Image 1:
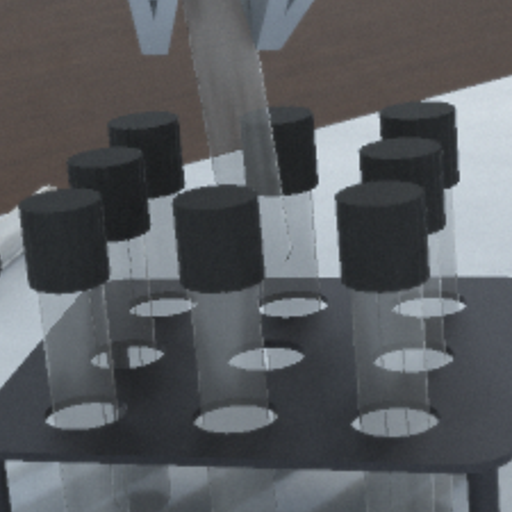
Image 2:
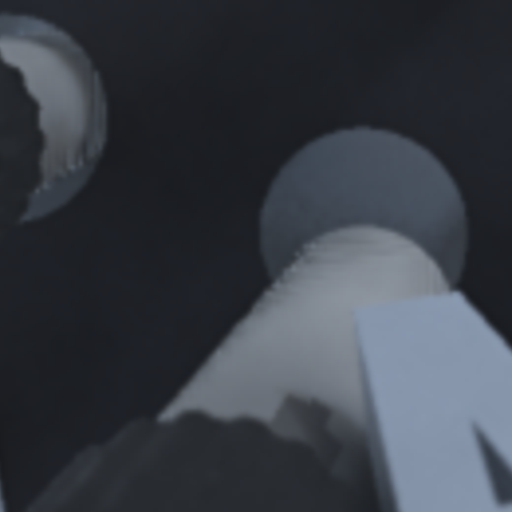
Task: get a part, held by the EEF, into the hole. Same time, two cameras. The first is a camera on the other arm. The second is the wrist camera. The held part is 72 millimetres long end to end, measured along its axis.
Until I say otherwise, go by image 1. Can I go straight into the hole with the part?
No. Swing the part's rear end 5 degrees to the right and 2 degrees further from the camera, pivoting on its tip. Shift the part 2.7 mm further from the camera. Then guide it straight in.
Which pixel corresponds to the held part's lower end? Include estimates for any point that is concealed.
(261, 258)
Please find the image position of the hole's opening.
(265, 354)
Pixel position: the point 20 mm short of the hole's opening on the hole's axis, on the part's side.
(257, 255)
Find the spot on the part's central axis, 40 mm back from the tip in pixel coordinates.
(224, 51)
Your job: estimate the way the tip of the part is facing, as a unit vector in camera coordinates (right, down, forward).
[0.19, 0.93, 0.30]
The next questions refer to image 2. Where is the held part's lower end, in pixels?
(365, 319)
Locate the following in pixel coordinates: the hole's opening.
(363, 235)
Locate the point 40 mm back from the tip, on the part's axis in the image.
(270, 489)
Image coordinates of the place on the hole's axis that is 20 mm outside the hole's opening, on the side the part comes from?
(356, 273)
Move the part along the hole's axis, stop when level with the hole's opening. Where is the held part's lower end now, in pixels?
(371, 274)
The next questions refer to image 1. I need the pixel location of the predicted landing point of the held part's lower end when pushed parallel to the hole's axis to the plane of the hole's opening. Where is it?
(270, 359)
